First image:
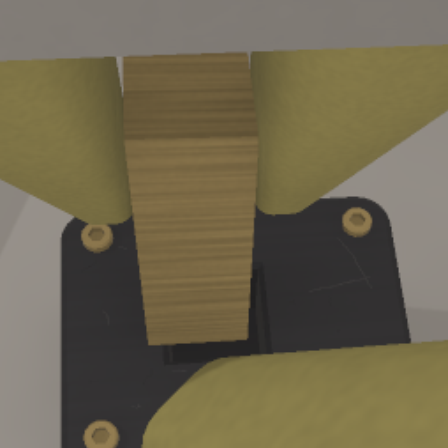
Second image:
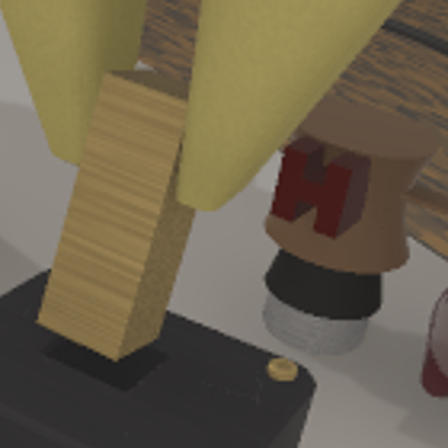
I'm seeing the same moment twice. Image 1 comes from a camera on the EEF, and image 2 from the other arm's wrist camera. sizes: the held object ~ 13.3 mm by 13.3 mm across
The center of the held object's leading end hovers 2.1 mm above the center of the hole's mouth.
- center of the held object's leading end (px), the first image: (195, 302)
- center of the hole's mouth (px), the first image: (214, 311)
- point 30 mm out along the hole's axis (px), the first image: (211, 195)
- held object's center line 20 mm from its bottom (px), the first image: (192, 206)
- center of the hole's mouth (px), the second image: (109, 351)
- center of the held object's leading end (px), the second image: (98, 330)
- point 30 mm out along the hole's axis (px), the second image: (144, 163)
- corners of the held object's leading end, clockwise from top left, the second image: (36, 322), (82, 303), (157, 338), (116, 360)
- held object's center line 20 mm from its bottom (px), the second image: (134, 204)
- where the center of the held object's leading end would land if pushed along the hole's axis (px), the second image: (96, 343)
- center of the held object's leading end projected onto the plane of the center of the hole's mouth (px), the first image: (195, 308)

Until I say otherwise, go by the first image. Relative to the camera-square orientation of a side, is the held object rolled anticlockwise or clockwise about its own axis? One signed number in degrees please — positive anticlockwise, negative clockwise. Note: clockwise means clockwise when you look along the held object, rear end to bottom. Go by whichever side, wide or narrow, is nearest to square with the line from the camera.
2

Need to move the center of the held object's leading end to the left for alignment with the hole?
no

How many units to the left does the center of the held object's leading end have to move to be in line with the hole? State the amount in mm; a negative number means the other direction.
-2.7

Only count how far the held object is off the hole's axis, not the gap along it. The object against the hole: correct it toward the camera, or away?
toward the camera

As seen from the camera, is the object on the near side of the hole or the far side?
far

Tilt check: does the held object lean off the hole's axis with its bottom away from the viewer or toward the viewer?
toward

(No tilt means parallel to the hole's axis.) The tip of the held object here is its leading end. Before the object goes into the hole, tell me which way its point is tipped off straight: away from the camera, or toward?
Toward
